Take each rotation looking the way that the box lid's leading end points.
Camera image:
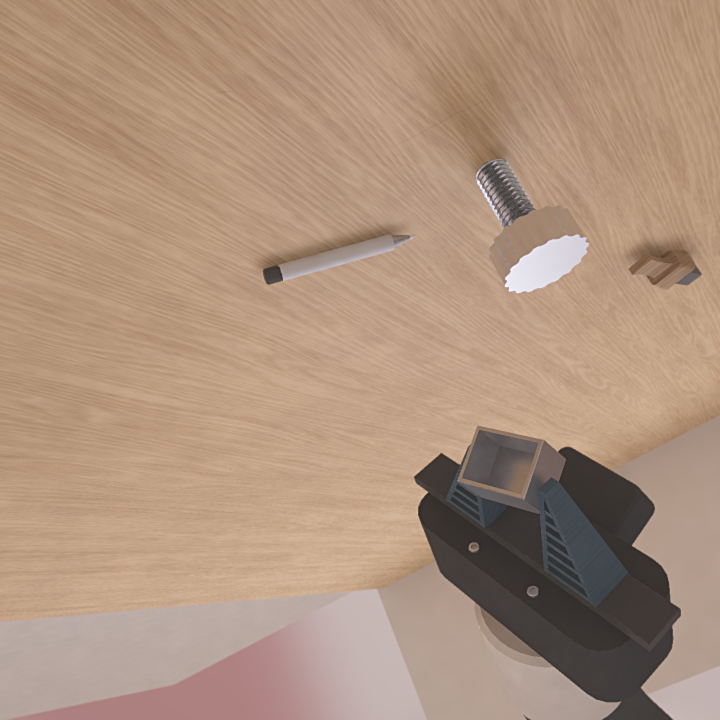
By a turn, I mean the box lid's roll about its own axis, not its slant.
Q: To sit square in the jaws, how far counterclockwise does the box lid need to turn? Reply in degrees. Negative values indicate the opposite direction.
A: +16
